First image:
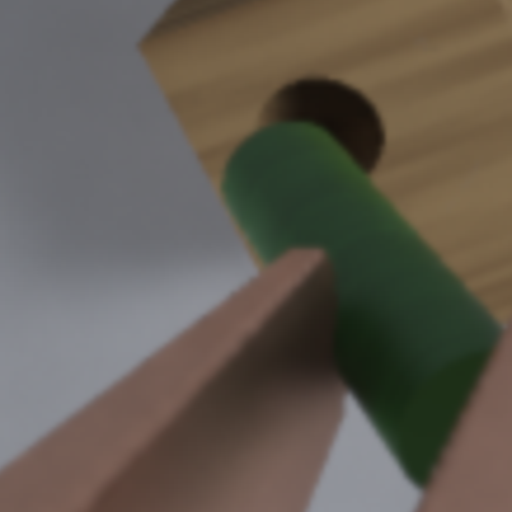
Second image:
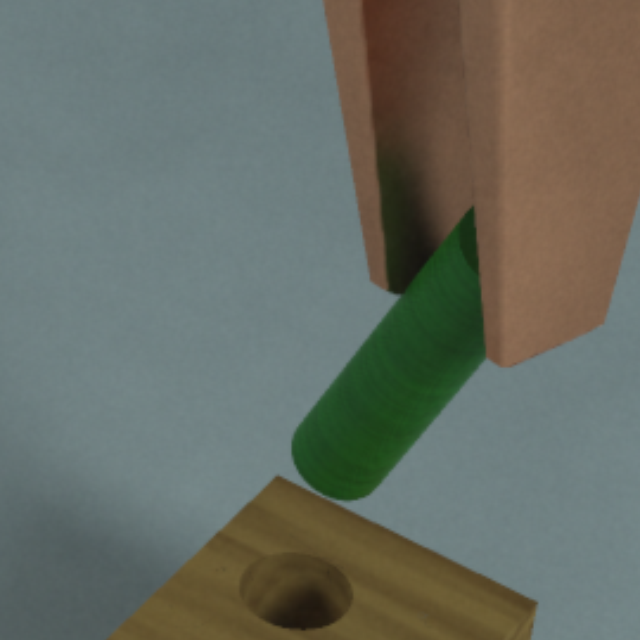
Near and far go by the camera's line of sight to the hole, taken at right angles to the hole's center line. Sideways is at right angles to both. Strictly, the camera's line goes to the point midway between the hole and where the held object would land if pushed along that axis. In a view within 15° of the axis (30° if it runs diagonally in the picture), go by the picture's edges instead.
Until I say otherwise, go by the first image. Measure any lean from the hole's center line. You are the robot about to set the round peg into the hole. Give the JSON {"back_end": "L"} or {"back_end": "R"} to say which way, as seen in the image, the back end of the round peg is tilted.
{"back_end": "R"}
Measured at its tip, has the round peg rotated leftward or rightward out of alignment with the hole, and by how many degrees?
Leftward, 22°
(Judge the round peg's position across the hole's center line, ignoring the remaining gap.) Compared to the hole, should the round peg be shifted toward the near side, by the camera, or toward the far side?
Toward the far side, 3.9 mm.
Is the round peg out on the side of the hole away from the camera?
No
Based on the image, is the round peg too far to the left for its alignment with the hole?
Yes
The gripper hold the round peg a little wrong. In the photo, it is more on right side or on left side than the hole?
Left side
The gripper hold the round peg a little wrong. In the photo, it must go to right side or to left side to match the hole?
Right side
